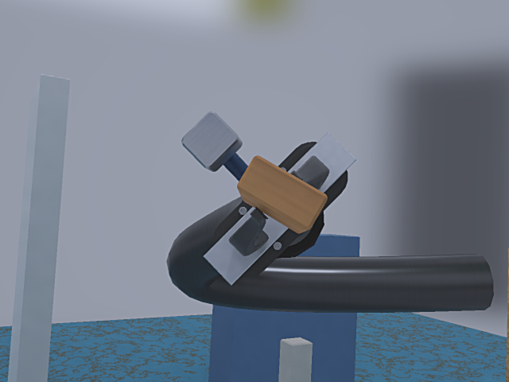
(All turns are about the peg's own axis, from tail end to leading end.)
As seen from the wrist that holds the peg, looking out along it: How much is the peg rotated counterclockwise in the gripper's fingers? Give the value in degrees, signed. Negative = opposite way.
-15
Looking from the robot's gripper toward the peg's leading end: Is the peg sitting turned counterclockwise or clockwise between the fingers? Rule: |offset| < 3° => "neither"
clockwise
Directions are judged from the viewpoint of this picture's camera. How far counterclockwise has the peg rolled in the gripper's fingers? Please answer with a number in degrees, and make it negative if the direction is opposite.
15
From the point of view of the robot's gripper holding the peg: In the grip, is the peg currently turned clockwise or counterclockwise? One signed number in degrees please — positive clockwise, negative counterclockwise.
15
